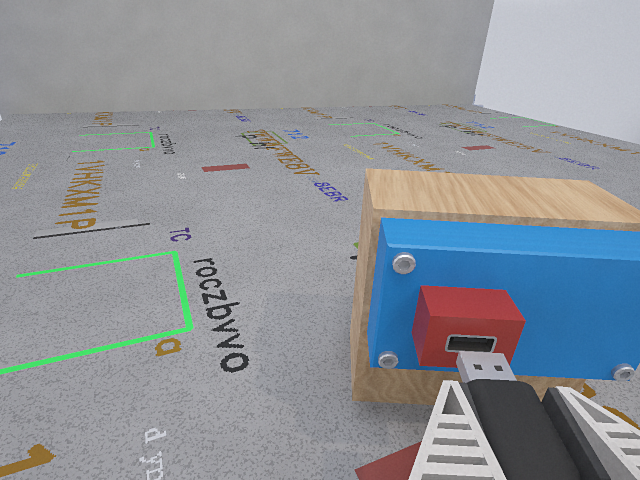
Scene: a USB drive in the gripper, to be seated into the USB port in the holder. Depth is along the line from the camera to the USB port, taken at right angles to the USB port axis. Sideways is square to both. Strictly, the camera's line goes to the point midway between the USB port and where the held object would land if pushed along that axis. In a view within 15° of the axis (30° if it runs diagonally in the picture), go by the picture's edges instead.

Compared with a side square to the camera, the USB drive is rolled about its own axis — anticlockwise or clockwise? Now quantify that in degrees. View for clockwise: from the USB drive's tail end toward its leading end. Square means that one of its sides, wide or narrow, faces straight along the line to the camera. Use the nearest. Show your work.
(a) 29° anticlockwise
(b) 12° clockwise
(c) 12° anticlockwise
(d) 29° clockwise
Across its leading end, its midline runs from (457, 356) to (501, 358)
Square to the camera, that would run from (457, 364) to (501, 350)
So it's rolled about 29° clockwise
So: d

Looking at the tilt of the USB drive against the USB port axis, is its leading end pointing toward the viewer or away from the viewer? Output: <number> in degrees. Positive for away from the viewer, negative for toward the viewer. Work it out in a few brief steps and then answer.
If it were straight, the USB drive would be seen about 47° from end-on
It's seen about 48° from end-on
Its tail end leans 48 - 47 = 1° away from the viewer, so its leading end points toward the viewer
So: -1

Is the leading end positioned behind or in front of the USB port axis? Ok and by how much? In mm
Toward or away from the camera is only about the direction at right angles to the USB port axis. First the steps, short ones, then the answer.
Leading end at (479, 357), USB port at (470, 344)
Gap along the axis ≈ 5.8 mm
Pushed straight in, it lands at (472, 342)
Its miss has a component of 0.7 px toward the viewer
Scale that way ≈ 2.63 px/mm
Offset = 0.7 / 2.63 = 0.3 mm
So: 0.3 mm in front

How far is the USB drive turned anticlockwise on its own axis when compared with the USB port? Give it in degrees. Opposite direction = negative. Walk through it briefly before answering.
Across its leading end, its midline runs from (457, 356) to (501, 358)
Matched to the USB port, that would run from (457, 356) to (501, 358)
So it's rolled about 0°
So: 0

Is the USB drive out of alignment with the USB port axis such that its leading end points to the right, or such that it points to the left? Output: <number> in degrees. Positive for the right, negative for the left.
0

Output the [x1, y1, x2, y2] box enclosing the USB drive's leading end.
[455, 350, 503, 364]

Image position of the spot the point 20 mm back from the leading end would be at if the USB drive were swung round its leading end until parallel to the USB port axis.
(507, 422)
